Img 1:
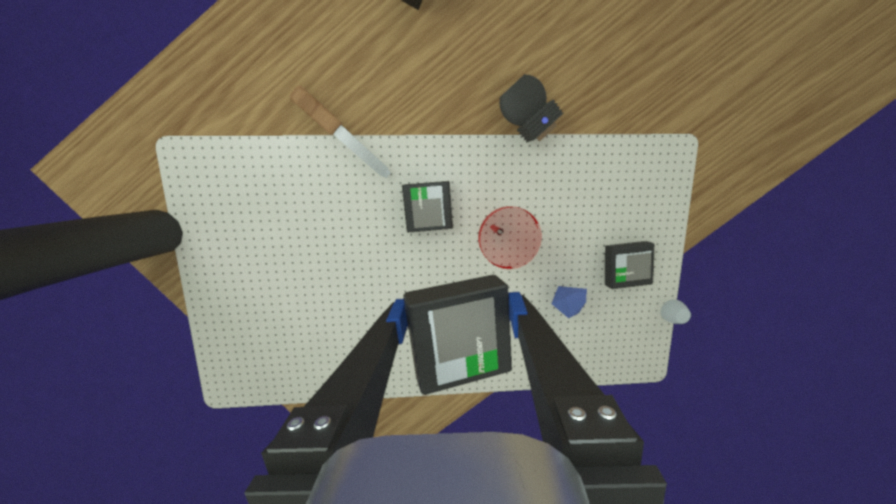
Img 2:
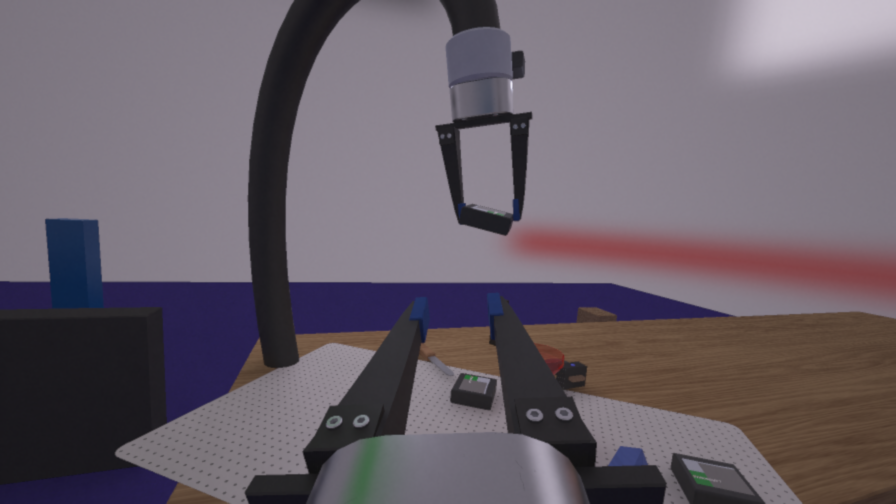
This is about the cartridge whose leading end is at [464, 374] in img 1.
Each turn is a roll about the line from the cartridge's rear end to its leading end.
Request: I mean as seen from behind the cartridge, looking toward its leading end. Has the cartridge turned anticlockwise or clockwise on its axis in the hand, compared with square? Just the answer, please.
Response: anticlockwise
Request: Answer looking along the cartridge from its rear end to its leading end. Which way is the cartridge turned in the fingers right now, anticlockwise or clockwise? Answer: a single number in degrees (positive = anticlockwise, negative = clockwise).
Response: 18
